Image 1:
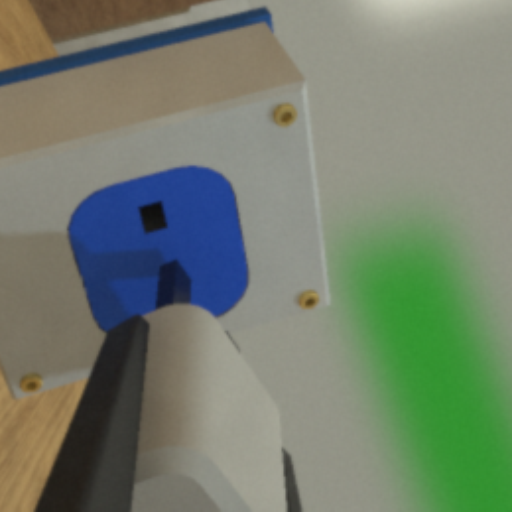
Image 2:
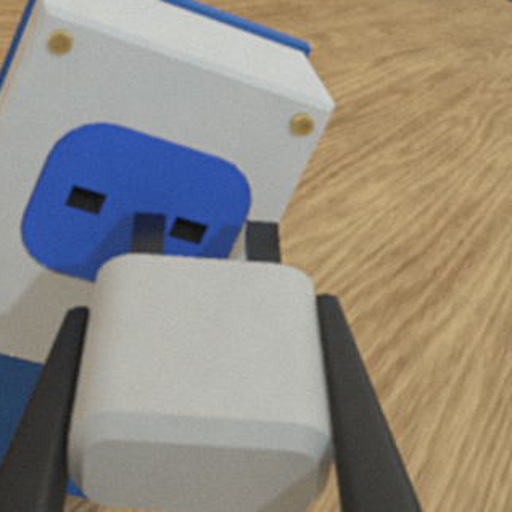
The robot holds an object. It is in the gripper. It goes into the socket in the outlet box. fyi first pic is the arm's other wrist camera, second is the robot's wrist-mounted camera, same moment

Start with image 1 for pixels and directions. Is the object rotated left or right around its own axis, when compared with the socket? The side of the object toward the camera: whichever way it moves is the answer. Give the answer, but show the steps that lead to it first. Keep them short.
Across its tip, its midline runs from (192, 310) to (209, 303)
Matched to the socket, that would run from (191, 308) to (210, 306)
So it's rolled about 19° left
So: Left

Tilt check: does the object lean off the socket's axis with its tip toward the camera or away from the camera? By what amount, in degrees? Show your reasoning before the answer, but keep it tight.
If it were straight, the object would be seen about 47° from end-on
It's seen about 44° from end-on
Its back end leans 47 - 44 = 3° toward the camera, so its tip points away from the camera
So: Away, 3°

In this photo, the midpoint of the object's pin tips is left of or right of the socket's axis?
Right

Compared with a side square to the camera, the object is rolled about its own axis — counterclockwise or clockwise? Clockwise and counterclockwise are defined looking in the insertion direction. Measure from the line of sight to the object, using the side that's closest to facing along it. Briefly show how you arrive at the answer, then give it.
Across its tip, its midline runs from (192, 310) to (209, 303)
Square to the camera, that would run from (191, 306) to (210, 307)
So it's rolled about 30° counterclockwise
So: Counterclockwise

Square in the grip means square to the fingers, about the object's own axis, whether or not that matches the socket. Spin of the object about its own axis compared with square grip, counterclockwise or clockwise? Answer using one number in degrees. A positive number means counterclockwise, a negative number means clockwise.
-10

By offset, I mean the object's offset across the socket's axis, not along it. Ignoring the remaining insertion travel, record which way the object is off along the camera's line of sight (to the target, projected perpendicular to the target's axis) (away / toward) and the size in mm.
Away, 12.2 mm

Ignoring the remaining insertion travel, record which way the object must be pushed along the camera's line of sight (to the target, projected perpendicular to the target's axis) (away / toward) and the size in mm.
Toward, 12.2 mm

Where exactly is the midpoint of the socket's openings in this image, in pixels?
(163, 257)

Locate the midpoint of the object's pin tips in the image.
(201, 307)

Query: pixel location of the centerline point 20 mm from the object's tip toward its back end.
(198, 386)

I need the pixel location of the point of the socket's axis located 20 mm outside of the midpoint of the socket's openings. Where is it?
(181, 331)

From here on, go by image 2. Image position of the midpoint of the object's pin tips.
(205, 222)

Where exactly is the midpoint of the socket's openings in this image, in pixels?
(137, 215)

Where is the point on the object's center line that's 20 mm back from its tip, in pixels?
(203, 307)

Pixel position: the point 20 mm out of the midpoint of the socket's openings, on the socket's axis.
(142, 280)

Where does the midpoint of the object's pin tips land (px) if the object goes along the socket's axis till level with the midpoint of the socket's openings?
(203, 210)

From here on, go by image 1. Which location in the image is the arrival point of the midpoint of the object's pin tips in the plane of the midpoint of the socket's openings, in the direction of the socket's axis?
(196, 292)

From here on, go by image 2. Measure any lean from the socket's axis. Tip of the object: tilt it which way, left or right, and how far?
9° to the left

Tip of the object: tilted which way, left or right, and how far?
9° to the right
